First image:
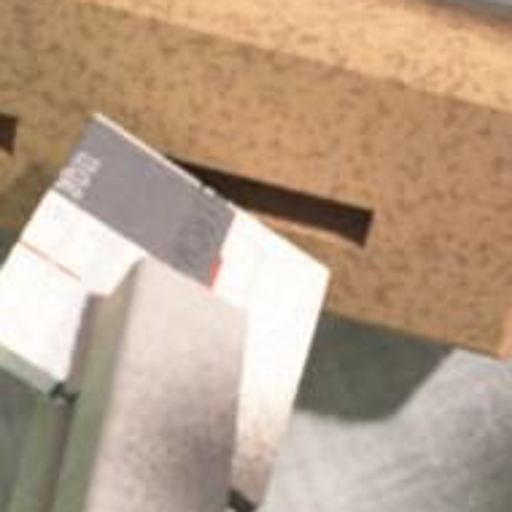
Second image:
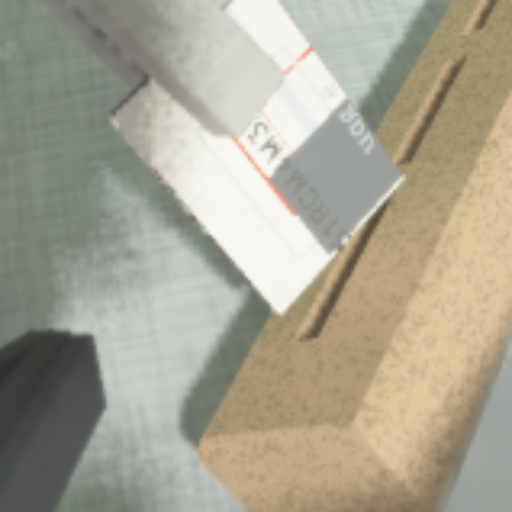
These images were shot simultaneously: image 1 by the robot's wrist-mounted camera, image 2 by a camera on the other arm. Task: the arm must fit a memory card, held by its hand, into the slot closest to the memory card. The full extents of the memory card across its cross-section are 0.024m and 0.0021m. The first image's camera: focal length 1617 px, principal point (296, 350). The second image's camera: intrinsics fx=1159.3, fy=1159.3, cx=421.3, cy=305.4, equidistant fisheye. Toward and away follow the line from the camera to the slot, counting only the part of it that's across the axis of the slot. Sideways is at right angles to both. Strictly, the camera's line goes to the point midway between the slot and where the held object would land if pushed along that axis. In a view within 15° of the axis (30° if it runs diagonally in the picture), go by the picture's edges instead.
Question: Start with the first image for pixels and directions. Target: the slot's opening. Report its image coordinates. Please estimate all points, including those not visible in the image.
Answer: (224, 192)
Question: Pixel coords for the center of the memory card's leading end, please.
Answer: (209, 200)
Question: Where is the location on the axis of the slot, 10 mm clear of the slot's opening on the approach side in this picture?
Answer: (199, 251)
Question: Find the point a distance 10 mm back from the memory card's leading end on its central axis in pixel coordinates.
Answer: (183, 261)
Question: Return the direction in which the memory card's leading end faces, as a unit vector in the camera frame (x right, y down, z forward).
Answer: [0.16, -0.56, 0.81]
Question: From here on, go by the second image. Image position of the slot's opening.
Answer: (346, 262)
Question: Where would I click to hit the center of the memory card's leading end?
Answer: (340, 244)
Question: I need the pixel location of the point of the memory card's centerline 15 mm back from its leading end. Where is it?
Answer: (270, 154)
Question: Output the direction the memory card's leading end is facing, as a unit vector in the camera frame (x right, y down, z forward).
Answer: [0.52, 0.68, 0.52]
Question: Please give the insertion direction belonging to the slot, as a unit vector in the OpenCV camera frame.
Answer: [0.52, 0.68, 0.52]
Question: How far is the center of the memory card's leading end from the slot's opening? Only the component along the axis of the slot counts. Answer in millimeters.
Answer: 2 mm
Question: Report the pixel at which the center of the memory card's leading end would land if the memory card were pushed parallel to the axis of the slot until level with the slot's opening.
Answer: (349, 257)
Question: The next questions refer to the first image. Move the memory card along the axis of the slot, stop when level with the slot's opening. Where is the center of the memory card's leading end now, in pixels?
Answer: (214, 188)
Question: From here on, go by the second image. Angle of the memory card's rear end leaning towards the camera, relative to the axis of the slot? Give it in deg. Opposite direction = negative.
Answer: 0
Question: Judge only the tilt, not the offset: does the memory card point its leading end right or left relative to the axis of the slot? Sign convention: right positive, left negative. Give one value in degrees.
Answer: 0
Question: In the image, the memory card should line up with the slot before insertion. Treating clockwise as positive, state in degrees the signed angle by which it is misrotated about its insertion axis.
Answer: +23°
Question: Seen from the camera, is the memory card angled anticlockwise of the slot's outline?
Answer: No
